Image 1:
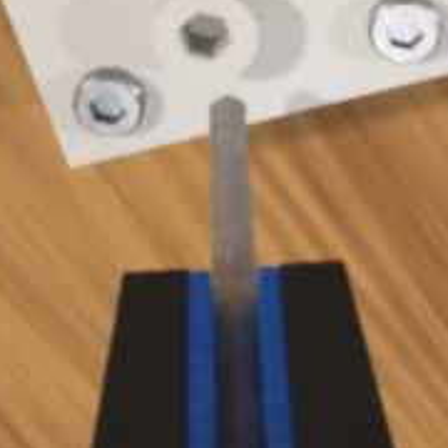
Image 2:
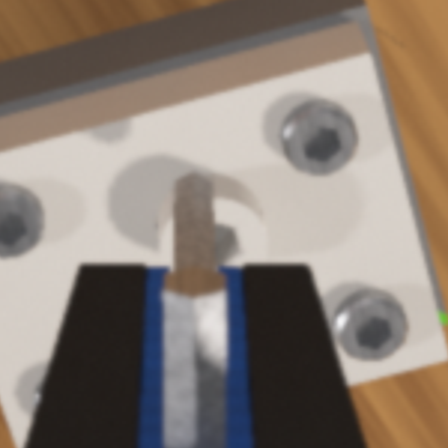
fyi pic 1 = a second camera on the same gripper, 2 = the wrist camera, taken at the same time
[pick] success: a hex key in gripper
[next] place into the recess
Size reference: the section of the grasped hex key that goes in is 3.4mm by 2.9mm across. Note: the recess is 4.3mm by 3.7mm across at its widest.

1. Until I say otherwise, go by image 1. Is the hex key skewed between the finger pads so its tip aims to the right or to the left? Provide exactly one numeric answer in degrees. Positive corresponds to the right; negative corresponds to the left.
0

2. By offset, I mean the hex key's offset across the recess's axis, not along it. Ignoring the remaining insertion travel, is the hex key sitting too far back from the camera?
Yes.

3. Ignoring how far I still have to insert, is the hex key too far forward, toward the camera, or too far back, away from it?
It's too far back.

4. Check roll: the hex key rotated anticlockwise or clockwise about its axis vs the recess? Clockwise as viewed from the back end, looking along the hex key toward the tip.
Clockwise

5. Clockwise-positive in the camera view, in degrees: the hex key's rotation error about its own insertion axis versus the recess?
15°

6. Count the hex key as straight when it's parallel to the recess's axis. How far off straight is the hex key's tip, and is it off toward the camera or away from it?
3°, toward the camera

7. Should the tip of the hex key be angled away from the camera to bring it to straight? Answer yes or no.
yes

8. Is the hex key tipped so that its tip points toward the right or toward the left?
Its tip points toward the left.
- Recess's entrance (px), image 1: x=205, y=37
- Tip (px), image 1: x=227, y=110
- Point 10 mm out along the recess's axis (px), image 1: x=196, y=98
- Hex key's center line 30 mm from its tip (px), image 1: x=238, y=380
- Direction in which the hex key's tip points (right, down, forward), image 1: [-0.08, -0.45, 0.89]
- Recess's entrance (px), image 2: x=214, y=246
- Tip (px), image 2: x=193, y=190
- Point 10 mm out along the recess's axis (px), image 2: x=225, y=318
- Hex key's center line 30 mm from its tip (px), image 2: x=195, y=406
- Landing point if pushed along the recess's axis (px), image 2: x=192, y=180
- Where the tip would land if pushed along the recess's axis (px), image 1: x=228, y=100
